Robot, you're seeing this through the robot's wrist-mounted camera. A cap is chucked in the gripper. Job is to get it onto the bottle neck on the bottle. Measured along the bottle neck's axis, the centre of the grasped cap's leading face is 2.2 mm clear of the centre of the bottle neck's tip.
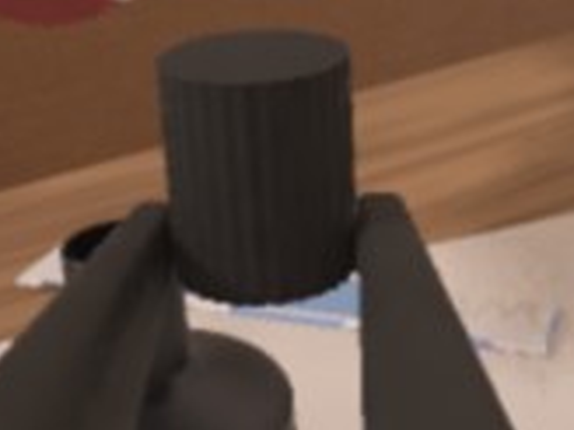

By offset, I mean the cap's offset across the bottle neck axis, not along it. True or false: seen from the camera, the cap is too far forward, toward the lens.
True
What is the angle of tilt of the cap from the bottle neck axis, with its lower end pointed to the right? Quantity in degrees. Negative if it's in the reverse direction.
0.0
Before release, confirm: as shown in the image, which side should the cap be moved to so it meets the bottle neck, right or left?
Left
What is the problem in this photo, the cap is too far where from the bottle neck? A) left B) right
B
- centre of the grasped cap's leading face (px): (267, 264)
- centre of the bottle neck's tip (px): (120, 241)
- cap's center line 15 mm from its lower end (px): (258, 129)
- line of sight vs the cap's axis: 64.2 degrees
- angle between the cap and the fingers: 89.0 degrees
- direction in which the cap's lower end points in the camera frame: [0.04, 0.95, 0.32]
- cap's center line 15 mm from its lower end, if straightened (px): (258, 129)
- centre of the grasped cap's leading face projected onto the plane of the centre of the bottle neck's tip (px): (268, 283)
